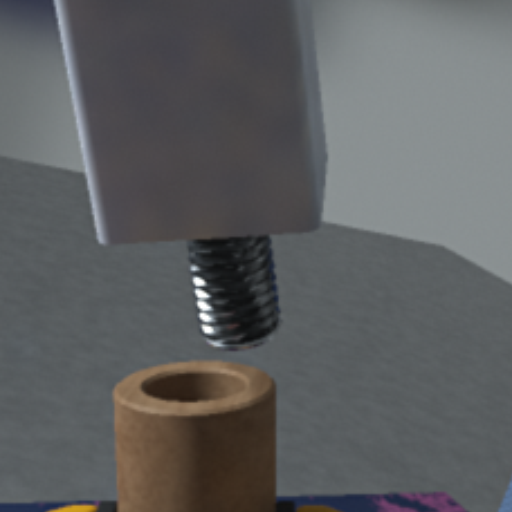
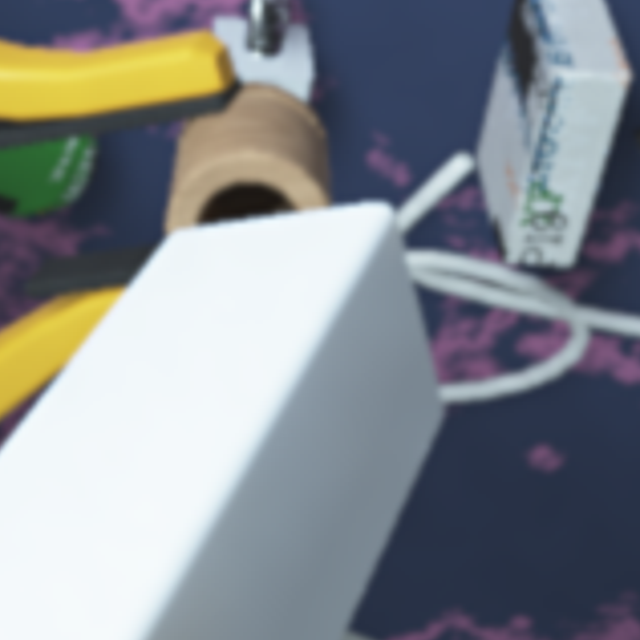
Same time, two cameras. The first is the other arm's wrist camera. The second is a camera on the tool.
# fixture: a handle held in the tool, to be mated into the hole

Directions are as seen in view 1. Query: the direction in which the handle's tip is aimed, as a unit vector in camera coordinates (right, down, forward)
[0.07, 0.90, 0.43]
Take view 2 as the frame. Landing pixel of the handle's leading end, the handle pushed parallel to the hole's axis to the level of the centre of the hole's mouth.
(349, 241)
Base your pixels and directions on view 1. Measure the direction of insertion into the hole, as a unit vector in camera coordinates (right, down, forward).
[-0.01, 0.98, 0.17]
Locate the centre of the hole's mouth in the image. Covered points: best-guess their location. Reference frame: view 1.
(195, 383)
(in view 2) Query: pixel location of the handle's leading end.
(350, 254)
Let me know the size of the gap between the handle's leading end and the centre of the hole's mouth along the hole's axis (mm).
3.4
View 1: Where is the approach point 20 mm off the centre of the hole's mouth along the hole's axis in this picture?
(191, 207)
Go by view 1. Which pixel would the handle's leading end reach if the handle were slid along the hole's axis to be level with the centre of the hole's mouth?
(242, 357)
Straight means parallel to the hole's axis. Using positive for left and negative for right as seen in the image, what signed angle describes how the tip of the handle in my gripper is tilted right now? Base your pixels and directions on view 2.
-16°
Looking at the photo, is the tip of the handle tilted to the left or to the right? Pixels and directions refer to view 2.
To the right.
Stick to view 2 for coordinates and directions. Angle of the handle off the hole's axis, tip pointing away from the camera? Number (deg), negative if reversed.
1
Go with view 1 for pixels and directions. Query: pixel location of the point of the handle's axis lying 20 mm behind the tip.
(220, 178)
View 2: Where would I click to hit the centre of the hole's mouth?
(249, 231)
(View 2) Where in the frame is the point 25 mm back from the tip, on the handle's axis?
(285, 361)
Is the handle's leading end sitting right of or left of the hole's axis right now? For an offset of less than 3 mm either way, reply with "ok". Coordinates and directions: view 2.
Right
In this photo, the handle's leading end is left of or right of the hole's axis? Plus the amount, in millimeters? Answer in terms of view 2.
10.7 mm right
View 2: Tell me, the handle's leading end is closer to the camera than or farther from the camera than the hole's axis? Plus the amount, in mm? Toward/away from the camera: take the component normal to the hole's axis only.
1.4 mm farther
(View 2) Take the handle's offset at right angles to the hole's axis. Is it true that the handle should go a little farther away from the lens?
No
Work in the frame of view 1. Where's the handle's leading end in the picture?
(241, 330)
